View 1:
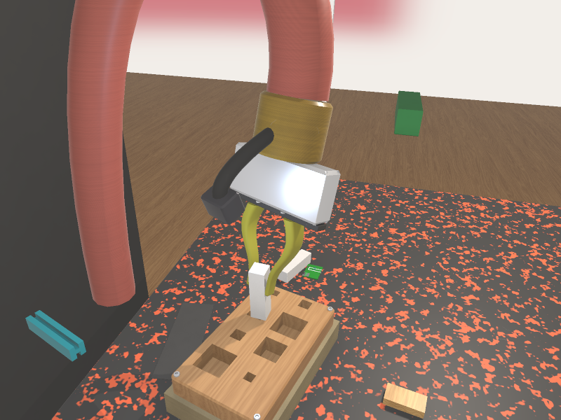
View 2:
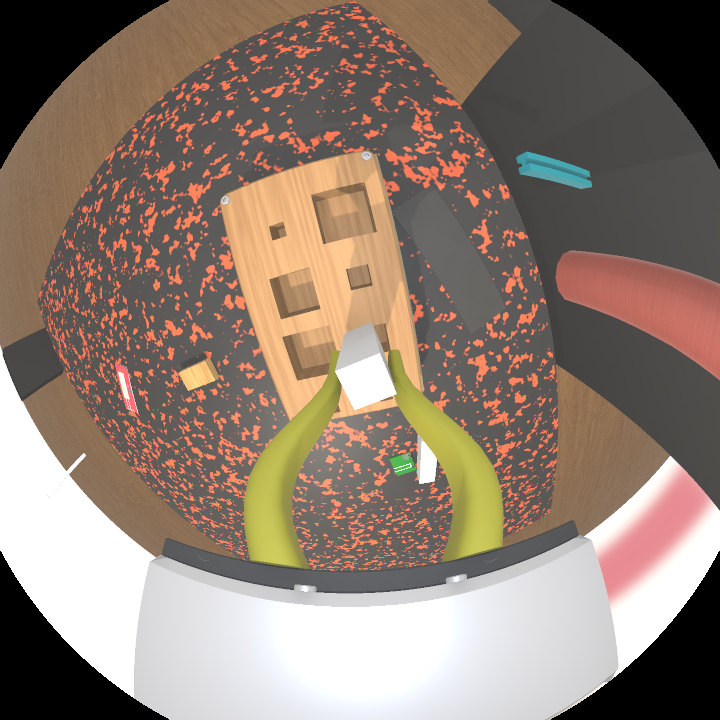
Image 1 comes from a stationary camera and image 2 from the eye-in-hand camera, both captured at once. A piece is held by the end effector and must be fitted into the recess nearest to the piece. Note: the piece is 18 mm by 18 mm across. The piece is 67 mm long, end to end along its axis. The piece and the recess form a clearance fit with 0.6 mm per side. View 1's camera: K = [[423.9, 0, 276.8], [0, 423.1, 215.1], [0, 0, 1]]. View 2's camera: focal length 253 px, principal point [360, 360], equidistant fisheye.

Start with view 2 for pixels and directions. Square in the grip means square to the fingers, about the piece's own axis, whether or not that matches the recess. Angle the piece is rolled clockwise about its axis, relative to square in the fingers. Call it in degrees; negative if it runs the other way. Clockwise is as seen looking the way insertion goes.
-23
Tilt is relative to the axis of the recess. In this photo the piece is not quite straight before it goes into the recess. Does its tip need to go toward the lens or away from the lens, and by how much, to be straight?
Toward the lens, 4°
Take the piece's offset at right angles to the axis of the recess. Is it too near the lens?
Yes
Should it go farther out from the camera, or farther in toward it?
Farther out from the camera, 2.1 mm.
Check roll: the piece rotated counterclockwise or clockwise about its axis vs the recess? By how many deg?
counterclockwise, 10°
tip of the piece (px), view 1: [261, 313]
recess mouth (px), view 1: [257, 312]
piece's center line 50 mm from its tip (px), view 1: [259, 280]
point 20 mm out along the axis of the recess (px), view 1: [257, 299]
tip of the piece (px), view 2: [363, 340]
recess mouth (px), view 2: [373, 340]
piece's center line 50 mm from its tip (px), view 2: [365, 368]
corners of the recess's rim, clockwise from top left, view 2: [355, 329], [385, 323], [391, 350], [362, 357]
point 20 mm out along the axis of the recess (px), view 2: [376, 351]
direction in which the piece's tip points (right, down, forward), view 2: [0.00, -0.32, 0.95]
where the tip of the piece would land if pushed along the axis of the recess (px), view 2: [363, 338]
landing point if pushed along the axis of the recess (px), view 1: [261, 315]
